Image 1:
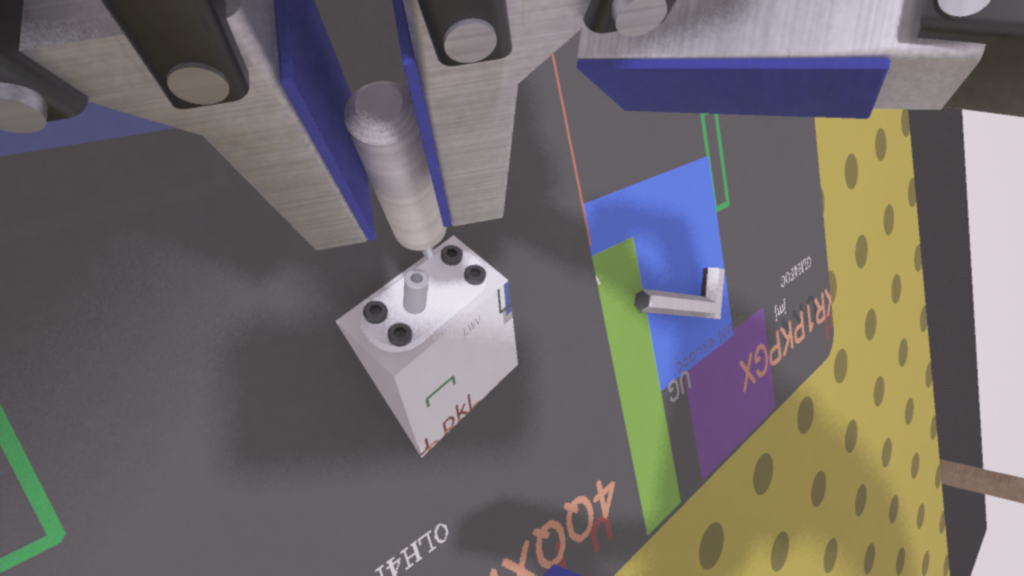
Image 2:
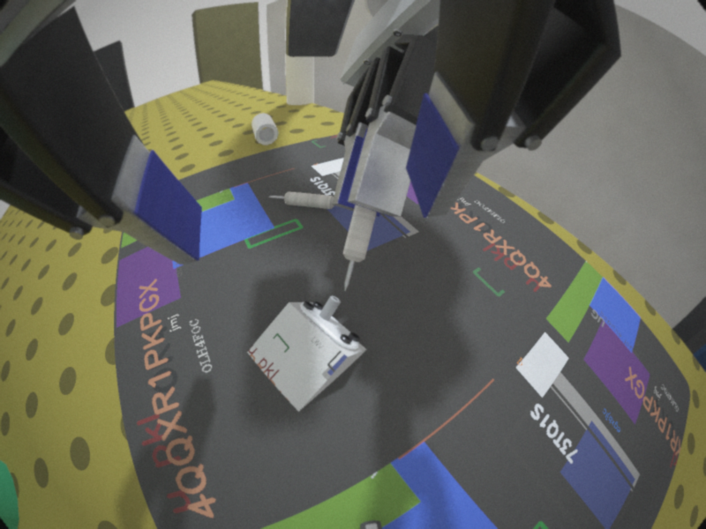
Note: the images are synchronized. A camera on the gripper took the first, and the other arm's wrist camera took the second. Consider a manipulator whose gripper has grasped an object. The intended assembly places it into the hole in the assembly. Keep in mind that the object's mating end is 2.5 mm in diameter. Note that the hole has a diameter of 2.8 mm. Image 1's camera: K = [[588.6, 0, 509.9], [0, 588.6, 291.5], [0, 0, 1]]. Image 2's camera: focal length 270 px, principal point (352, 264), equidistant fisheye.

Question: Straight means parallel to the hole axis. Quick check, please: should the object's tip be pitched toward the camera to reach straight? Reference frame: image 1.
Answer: Yes

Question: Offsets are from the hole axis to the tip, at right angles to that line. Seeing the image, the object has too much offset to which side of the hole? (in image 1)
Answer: The right

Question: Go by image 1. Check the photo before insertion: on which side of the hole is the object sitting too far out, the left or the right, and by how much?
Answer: The right, 2.8 mm

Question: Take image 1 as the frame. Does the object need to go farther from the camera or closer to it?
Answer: Closer to the camera, by 0.9 mm.

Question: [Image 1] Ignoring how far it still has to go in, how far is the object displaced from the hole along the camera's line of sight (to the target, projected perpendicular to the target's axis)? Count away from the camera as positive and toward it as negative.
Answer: +0.9 mm

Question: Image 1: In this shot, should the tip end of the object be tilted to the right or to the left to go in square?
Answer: It should be tilted to the left.

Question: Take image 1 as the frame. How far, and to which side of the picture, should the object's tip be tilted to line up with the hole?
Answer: 10° to the left

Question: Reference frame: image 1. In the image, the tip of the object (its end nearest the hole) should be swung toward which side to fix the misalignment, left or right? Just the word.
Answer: left
